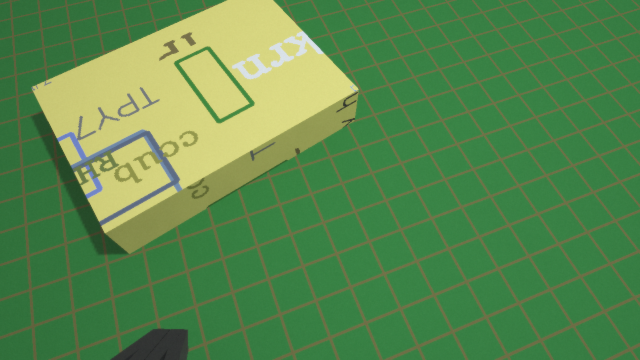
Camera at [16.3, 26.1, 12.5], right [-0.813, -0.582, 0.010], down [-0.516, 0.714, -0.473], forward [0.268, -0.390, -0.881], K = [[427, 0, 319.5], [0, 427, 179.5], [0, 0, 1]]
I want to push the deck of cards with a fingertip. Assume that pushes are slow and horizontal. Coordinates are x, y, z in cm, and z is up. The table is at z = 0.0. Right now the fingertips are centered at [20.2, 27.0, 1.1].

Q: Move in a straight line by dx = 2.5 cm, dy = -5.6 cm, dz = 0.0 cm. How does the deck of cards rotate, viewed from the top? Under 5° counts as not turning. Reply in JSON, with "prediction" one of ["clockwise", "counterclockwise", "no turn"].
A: {"prediction": "counterclockwise"}
